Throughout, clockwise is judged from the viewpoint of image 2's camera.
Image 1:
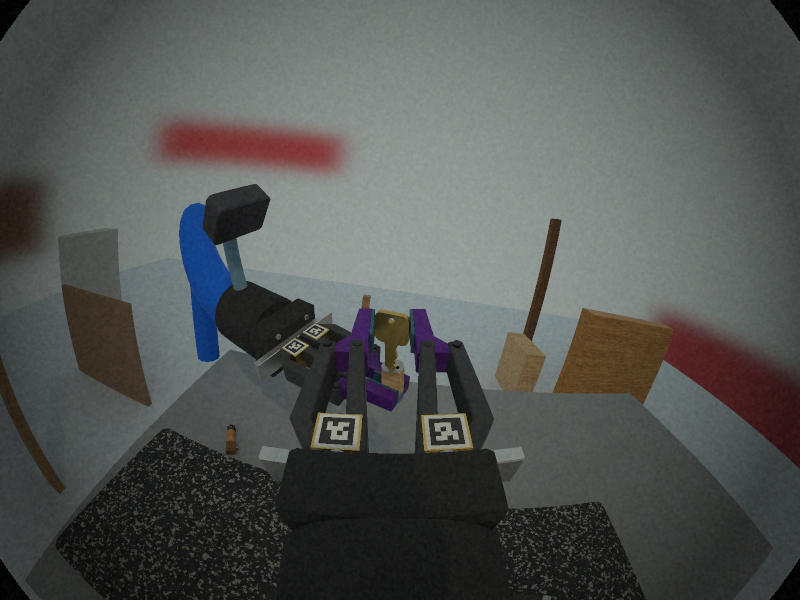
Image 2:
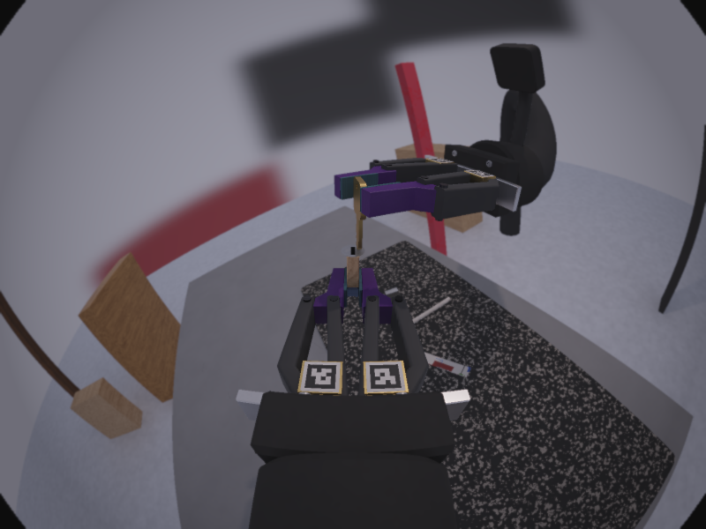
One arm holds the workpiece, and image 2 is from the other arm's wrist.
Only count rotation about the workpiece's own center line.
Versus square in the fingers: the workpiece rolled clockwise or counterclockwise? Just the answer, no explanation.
Clockwise
